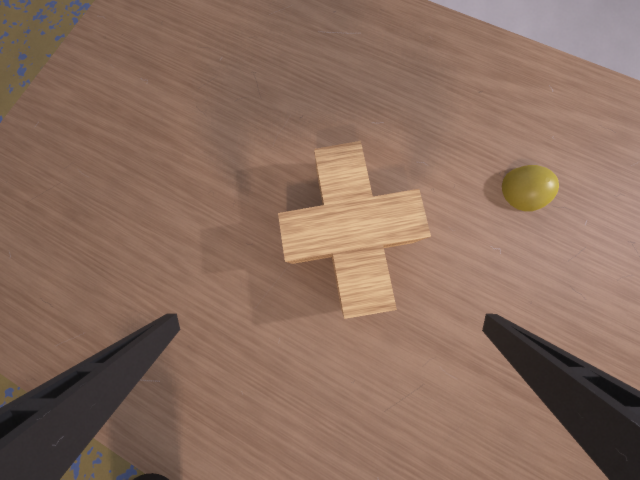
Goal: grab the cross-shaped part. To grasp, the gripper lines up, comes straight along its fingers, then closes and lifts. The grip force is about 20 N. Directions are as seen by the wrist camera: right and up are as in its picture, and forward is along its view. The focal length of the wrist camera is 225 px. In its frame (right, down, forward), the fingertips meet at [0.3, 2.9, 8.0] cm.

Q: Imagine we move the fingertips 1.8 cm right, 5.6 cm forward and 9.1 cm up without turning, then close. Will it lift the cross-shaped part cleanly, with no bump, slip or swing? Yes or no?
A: No

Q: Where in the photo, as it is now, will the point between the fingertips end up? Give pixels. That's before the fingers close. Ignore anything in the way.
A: [354, 136]

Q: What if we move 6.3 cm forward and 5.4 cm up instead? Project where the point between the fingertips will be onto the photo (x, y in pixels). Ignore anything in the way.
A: [324, 201]

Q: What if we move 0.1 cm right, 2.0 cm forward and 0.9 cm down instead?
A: [329, 326]
